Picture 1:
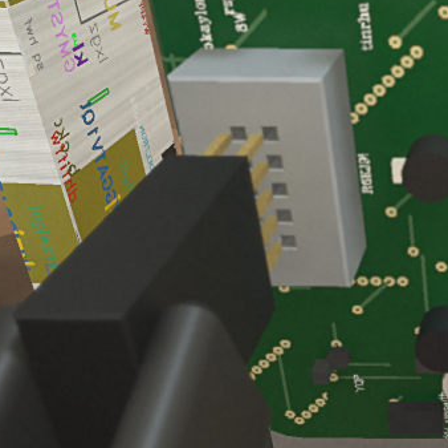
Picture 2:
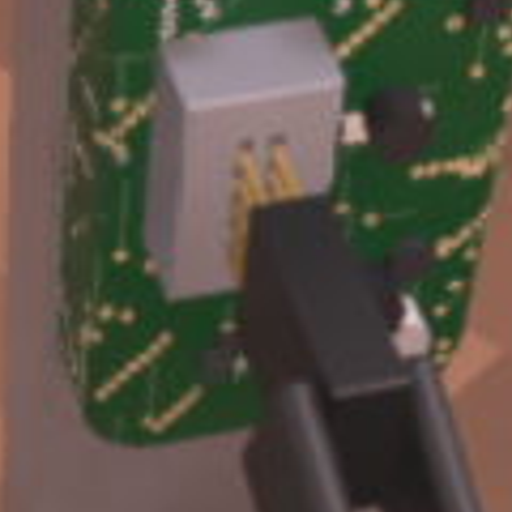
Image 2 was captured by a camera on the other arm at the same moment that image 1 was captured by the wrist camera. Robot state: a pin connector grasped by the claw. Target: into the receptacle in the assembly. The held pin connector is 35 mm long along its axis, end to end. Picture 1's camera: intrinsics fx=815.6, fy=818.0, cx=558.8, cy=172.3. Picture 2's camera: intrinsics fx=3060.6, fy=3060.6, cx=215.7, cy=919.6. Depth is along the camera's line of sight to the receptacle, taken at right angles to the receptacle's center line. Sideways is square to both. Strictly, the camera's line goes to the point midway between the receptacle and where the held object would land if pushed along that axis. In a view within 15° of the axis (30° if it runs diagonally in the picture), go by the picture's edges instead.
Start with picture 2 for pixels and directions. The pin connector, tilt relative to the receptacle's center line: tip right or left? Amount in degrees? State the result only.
0°
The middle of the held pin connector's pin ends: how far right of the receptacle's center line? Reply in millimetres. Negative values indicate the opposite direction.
-1
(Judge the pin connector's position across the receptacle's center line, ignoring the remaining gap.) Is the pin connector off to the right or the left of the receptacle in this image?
The left
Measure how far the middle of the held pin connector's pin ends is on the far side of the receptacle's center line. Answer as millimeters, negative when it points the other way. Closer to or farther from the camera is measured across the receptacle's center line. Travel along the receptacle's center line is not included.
0
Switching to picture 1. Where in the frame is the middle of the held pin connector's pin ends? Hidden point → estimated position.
[252, 193]
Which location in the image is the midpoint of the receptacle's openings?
[263, 190]
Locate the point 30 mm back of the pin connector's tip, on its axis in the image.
[128, 373]
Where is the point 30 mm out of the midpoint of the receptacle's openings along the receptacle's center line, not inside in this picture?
[145, 364]
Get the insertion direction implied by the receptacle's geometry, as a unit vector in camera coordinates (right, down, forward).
[0.00, -0.46, 0.89]
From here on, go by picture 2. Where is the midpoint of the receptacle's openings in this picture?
[254, 195]
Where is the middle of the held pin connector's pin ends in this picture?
[252, 203]
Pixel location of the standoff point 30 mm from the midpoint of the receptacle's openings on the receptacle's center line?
[349, 407]
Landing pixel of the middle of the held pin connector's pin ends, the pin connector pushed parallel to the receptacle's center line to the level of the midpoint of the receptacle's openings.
[248, 195]
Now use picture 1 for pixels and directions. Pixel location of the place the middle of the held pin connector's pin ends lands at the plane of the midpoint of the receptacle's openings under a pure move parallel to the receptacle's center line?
[256, 188]
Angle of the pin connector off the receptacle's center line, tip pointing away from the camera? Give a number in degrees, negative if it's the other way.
0
